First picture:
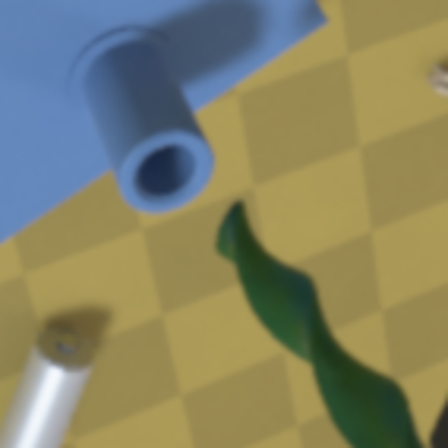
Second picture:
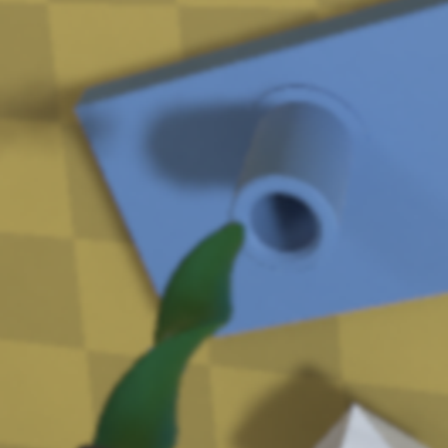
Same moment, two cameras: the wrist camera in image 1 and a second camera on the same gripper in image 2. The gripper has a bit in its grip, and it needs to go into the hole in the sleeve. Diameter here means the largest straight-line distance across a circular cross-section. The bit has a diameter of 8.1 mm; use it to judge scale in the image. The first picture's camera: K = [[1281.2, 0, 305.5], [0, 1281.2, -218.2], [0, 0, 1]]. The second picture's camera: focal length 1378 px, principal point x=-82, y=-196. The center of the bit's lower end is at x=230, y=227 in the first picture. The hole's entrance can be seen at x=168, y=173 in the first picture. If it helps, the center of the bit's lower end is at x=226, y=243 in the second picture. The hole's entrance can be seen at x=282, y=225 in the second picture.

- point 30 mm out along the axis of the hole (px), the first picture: x=240, y=334
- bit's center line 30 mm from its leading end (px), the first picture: x=342, y=373
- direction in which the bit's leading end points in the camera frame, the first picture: [-0.46, -0.24, 0.85]
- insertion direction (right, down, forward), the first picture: [-0.37, -0.36, 0.86]
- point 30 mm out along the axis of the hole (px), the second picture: x=244, y=367
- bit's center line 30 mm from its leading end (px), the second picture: x=144, y=414
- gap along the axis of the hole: 10.5 mm
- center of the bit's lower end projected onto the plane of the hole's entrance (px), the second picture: x=240, y=201
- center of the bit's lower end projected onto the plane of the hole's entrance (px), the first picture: x=206, y=177

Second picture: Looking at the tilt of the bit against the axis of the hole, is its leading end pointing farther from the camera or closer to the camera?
closer

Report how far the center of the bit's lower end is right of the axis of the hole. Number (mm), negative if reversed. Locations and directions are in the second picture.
-5.7

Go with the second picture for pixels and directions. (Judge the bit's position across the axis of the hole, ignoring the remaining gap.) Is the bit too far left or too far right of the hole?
left

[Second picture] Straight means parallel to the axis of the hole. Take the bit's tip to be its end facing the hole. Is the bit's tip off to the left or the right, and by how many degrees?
The right, 5°

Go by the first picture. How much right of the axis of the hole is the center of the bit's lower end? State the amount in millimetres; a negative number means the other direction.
4.4

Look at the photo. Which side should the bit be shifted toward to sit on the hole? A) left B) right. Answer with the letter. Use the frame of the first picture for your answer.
A
